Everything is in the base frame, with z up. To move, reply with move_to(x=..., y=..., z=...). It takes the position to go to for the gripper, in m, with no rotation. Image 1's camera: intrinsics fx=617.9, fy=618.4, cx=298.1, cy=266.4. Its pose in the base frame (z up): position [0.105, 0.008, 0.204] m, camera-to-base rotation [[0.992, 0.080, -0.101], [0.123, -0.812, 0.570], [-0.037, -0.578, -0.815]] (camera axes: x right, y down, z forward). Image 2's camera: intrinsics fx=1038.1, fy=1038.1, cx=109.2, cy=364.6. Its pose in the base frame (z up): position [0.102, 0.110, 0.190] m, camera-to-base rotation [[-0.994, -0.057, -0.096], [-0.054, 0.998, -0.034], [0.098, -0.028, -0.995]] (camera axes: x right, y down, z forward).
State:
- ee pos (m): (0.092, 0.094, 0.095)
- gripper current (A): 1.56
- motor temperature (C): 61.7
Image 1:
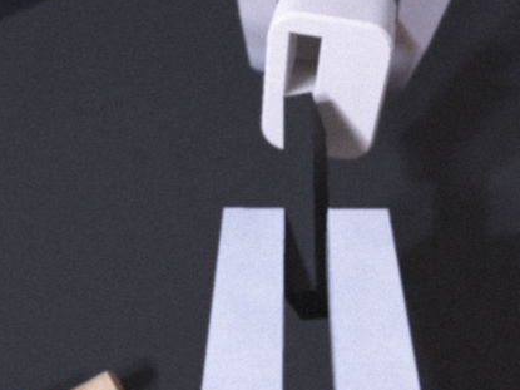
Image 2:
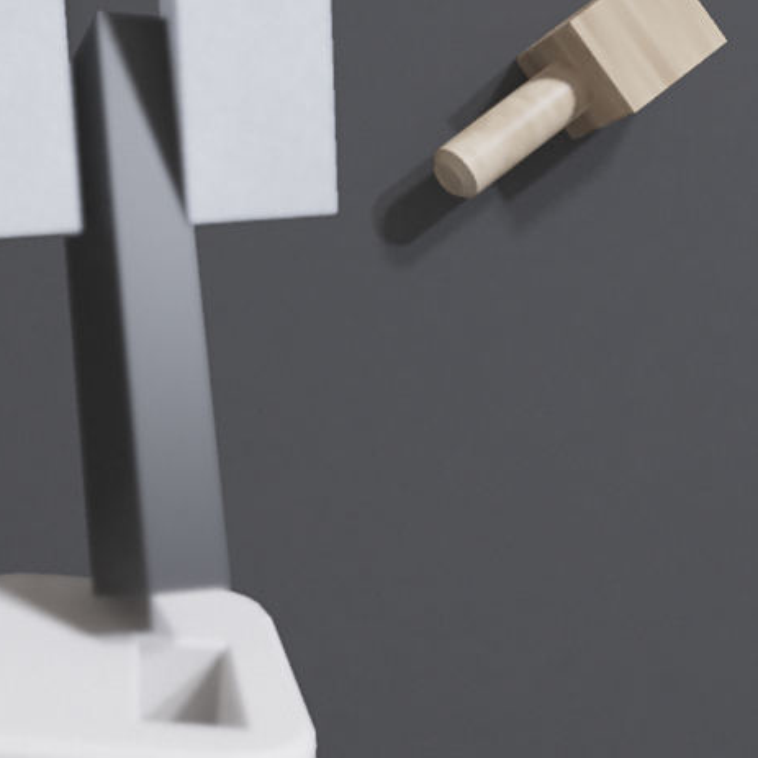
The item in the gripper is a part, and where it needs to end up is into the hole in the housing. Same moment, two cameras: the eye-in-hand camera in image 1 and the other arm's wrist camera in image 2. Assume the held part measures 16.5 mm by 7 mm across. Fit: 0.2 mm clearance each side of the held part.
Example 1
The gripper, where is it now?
(0.092, 0.094, 0.095)
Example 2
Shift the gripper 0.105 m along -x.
move_to(x=-0.013, y=0.094, z=0.095)
